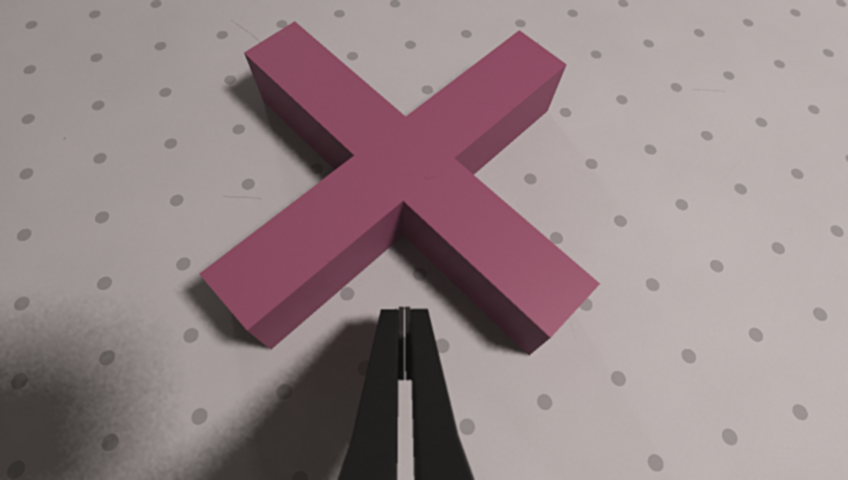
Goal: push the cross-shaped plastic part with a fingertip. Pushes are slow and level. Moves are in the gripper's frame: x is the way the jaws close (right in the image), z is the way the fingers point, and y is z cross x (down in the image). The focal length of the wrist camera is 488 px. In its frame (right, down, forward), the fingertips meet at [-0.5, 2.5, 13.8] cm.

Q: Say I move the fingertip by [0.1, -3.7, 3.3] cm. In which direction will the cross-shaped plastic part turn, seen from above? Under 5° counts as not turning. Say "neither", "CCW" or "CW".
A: neither

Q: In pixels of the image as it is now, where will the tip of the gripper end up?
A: [405, 176]

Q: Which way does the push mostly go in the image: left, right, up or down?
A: up

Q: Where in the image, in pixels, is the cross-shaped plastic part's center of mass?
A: [404, 177]

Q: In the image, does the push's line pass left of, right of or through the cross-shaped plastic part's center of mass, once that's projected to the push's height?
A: Through it

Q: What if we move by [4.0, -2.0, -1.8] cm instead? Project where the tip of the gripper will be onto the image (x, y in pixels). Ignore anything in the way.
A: [573, 289]
